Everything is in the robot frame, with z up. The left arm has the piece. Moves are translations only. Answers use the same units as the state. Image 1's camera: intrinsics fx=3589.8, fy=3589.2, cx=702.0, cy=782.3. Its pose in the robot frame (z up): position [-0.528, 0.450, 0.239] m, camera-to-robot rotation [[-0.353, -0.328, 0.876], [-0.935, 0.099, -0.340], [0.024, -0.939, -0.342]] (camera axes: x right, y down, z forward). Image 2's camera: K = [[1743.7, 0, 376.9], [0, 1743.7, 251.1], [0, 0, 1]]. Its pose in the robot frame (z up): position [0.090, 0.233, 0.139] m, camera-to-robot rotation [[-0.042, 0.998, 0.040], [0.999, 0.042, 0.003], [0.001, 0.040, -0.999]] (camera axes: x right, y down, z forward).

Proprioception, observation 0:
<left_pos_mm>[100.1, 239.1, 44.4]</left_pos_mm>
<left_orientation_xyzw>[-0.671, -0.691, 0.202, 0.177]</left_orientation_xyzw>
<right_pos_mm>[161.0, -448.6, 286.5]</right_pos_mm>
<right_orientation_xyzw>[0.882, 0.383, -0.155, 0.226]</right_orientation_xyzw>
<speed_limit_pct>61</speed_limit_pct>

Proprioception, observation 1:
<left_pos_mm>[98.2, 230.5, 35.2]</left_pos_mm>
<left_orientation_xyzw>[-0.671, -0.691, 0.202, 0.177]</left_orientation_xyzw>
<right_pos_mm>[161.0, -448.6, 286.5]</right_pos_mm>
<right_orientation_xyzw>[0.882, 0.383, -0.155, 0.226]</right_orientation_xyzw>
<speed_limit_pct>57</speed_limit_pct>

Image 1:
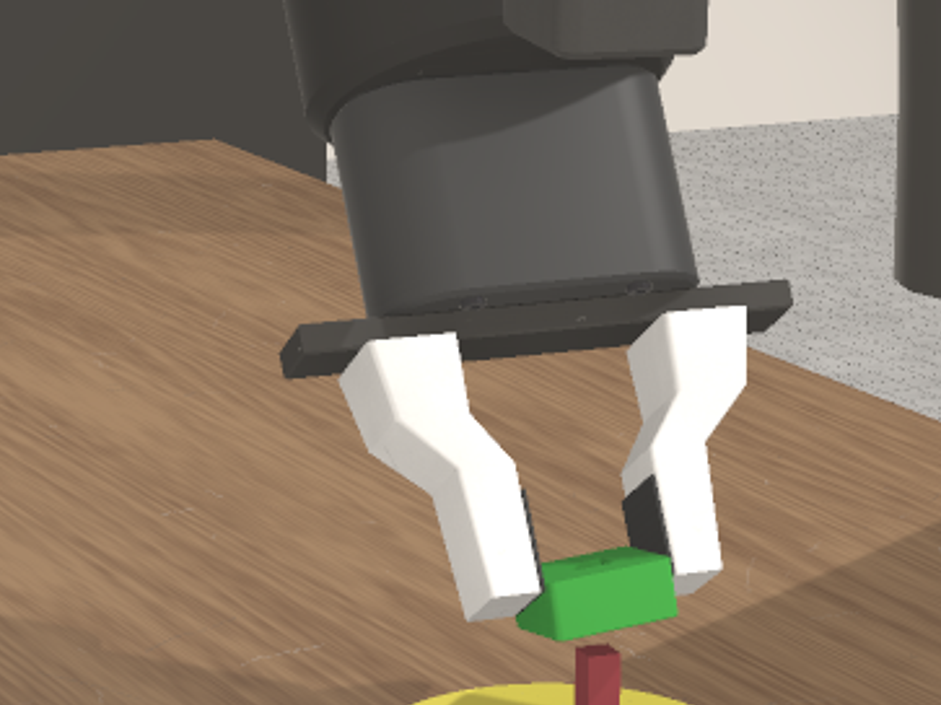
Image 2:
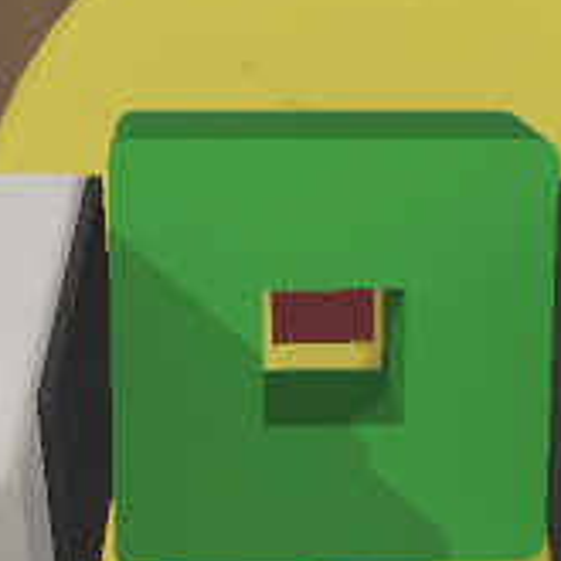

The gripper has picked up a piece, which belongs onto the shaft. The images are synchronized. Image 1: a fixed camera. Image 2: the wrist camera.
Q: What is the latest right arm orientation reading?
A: [0.882, 0.383, -0.155, 0.226]
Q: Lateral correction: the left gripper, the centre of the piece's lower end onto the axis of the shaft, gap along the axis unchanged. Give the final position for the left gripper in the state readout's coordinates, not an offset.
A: [97.6, 230.5, 35.2]
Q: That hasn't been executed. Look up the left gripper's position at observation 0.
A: [100.1, 239.1, 44.4]
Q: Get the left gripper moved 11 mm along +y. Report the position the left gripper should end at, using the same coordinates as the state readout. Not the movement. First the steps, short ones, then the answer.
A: Now at [98.2, 230.5, 35.2]
Move by [0.0, 11.0, 0.0]
x: 98.2 + 0.0 = 98.2
y: 230.5 + 11.0 = 241.5
z: 35.2 + 0.0 = 35.2
Answer: [98.2, 241.5, 35.2]
